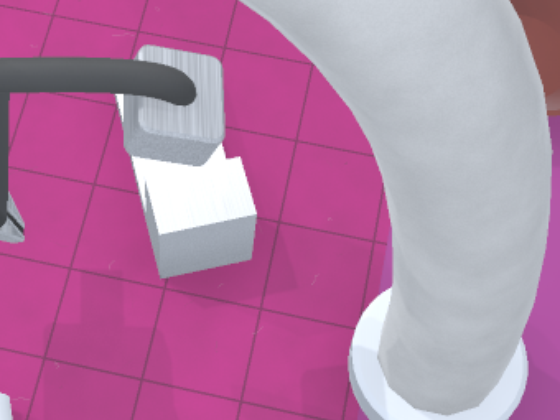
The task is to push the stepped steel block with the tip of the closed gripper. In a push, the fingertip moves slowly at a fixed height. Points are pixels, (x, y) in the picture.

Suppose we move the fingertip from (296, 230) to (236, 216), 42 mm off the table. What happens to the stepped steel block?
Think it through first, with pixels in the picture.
In the picture, it goes mostly left.
The center of mass is at (190, 191). Projected to the push's height, it's at (190, 173).
The push's line passes below the center of mass.
Pushing left, below the center of mass, turns it clockwise.
Answer: It slides, and turns clockwise by about 10° (seen from above).
